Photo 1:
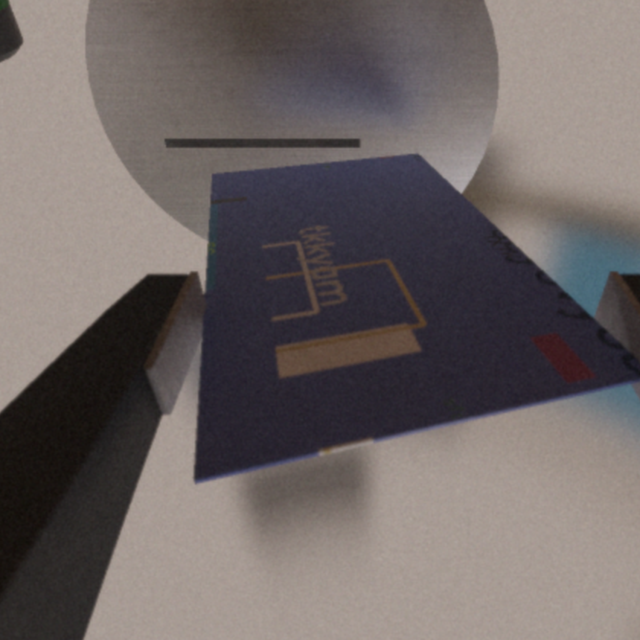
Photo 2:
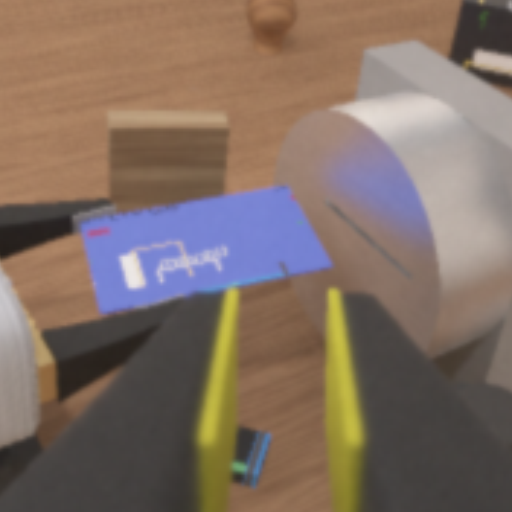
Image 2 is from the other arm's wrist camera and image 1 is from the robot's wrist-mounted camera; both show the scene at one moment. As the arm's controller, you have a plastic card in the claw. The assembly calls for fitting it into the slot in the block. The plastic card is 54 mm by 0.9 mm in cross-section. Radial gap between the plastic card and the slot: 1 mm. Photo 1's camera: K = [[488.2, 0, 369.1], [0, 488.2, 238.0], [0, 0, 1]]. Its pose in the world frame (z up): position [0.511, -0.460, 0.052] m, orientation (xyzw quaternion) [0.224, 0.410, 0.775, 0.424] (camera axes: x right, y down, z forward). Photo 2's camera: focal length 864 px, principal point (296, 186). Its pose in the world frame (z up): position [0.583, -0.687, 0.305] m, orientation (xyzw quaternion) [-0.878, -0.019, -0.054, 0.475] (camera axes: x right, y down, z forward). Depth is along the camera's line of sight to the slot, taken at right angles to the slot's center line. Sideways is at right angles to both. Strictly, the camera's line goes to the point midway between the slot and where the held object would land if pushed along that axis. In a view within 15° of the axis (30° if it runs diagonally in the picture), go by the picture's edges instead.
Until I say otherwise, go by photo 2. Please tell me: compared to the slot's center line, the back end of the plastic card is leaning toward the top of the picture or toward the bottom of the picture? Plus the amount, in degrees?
6° up
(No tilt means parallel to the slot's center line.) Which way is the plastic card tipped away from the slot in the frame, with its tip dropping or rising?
dropping
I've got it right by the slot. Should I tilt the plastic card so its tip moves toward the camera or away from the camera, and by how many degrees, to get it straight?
Tip away from the camera, 14°
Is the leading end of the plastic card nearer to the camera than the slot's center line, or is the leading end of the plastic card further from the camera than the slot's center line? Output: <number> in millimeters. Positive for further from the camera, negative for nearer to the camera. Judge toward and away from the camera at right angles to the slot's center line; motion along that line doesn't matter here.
13
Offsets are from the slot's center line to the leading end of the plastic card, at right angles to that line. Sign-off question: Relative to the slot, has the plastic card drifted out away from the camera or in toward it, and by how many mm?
Out away from the camera, 13 mm
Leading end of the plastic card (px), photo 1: (319, 164)
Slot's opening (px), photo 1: (262, 143)
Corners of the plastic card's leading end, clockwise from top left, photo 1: (217, 172), (413, 153), (413, 156), (218, 176)
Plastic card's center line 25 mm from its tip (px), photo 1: (338, 203)
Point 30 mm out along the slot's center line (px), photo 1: (239, 194)
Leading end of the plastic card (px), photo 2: (308, 223)
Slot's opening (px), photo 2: (366, 237)
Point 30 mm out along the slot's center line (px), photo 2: (303, 257)
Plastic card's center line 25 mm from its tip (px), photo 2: (248, 235)
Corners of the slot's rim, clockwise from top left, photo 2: (325, 197), (412, 275), (411, 281), (324, 203)
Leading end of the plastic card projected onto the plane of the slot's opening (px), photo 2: (339, 214)
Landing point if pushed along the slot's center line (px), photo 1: (324, 141)
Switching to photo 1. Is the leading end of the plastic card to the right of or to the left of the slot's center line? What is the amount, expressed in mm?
16 mm right
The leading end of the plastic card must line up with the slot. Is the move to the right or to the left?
Left
